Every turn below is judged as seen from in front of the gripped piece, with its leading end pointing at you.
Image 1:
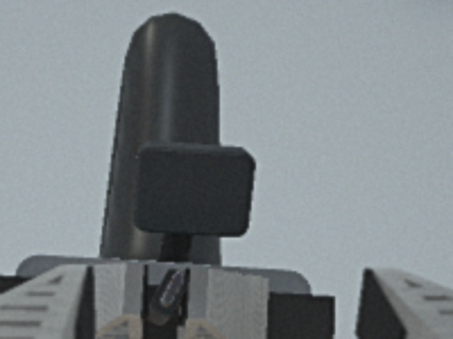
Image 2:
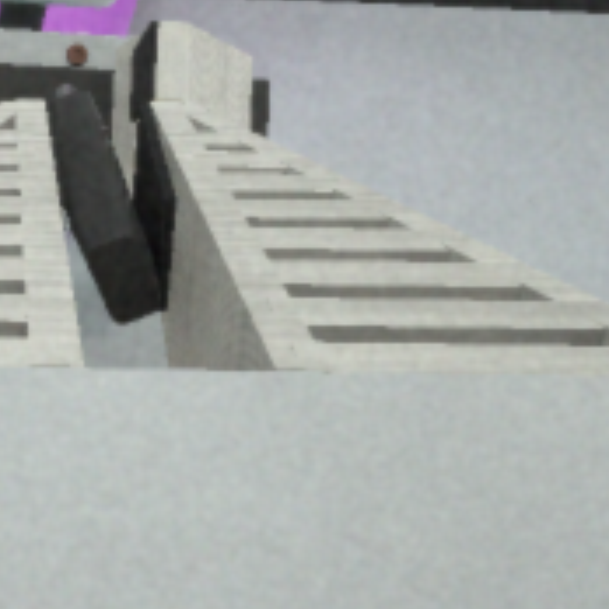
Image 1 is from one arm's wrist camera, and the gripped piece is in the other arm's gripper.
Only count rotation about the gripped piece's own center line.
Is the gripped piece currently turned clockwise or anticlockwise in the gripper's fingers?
clockwise
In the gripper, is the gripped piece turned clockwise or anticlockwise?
clockwise
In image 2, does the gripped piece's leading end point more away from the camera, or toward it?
away
